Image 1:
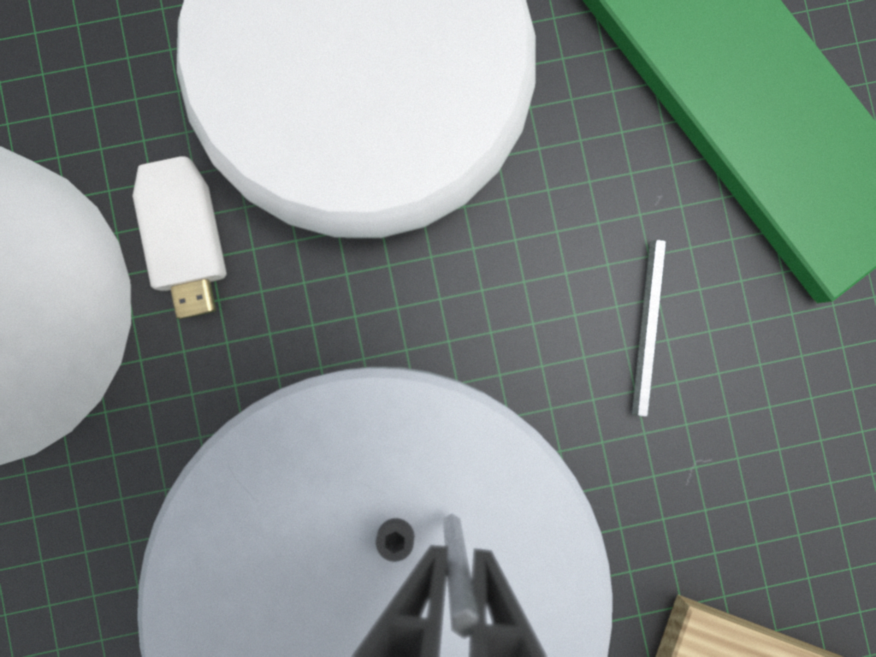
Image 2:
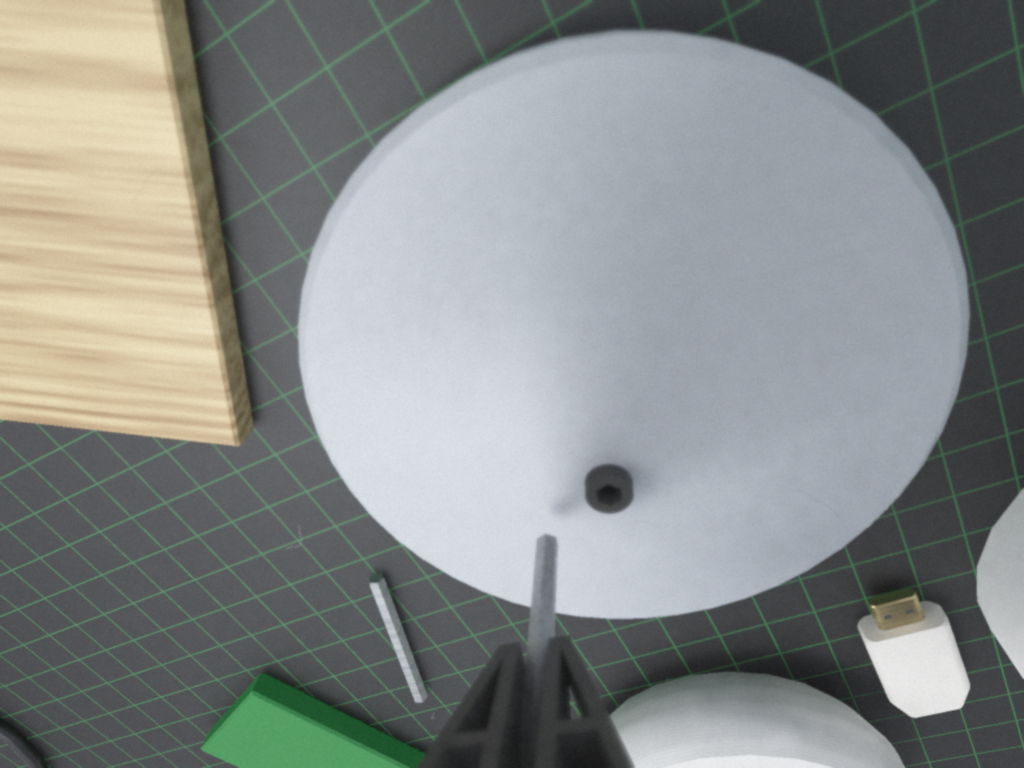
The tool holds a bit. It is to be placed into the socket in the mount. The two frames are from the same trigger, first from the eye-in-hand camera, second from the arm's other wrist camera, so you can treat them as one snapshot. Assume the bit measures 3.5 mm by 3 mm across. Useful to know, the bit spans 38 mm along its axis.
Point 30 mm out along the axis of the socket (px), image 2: (618, 671)
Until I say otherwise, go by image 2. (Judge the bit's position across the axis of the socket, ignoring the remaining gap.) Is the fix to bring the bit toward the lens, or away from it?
Toward the lens, 7 mm.
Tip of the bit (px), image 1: (451, 522)
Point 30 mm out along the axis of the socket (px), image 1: (381, 619)
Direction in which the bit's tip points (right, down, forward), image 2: [0.09, -0.50, 0.86]
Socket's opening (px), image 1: (394, 542)
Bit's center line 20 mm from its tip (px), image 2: (540, 652)
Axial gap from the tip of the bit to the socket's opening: 3 mm
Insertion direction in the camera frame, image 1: [-0.02, 0.04, 1.00]
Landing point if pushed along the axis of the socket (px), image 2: (548, 528)
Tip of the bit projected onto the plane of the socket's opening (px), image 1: (451, 517)
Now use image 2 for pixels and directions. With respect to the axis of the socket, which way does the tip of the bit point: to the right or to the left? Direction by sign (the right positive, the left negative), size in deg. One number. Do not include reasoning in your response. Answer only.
0
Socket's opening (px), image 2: (609, 495)
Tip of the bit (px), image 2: (547, 541)
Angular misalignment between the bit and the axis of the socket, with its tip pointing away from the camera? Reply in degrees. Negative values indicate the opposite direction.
0
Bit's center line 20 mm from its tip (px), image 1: (457, 564)
